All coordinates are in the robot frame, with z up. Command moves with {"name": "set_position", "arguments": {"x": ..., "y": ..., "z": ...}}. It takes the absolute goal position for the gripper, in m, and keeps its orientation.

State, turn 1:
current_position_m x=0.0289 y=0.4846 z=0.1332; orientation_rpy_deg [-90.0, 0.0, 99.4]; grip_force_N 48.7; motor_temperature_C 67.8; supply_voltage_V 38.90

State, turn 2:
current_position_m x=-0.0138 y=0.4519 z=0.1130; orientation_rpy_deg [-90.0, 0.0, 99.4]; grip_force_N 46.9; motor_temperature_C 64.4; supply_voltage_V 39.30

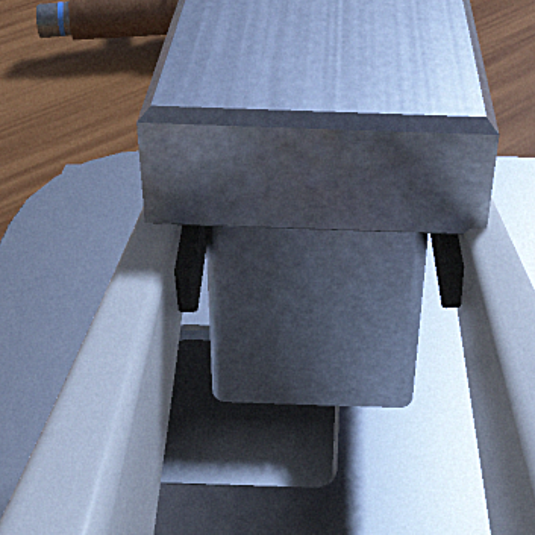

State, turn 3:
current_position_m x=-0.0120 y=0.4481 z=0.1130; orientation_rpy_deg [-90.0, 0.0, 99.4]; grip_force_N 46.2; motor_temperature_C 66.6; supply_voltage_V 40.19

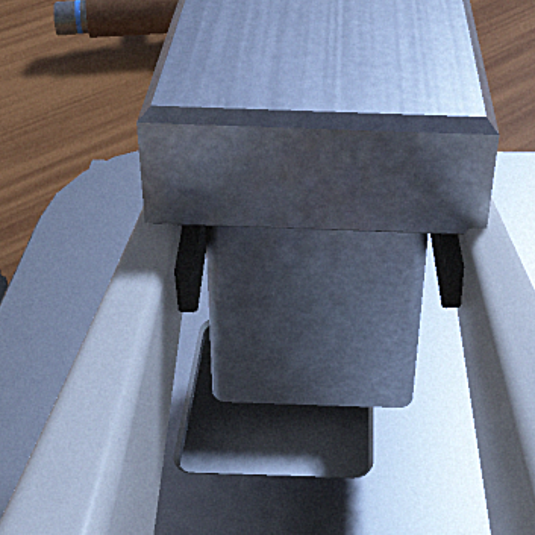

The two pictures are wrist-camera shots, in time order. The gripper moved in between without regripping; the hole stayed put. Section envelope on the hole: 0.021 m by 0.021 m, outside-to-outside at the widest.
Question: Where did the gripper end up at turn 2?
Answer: x=-0.0138 y=0.4519 z=0.1130

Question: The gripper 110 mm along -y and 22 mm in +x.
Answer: {"name": "set_position", "arguments": {"x": 0.0100, "y": 0.3381, "z": 0.1130}}

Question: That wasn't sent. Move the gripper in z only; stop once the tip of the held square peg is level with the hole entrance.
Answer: {"name": "set_position", "arguments": {"x": -0.0120, "y": 0.4481, "z": 0.1013}}
